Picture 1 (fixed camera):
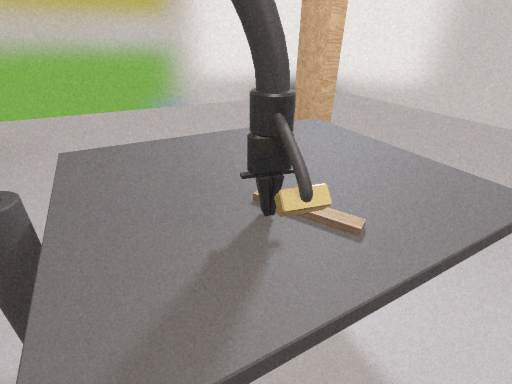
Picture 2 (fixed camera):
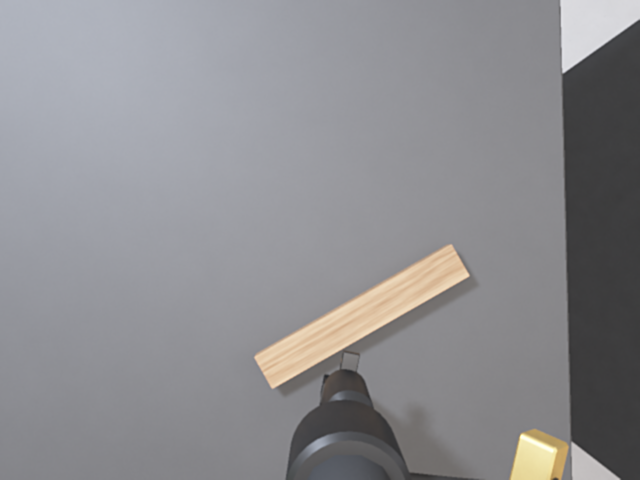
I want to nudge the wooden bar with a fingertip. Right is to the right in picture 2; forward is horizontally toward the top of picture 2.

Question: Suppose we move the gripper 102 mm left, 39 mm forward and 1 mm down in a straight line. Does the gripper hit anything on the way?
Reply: Yes.
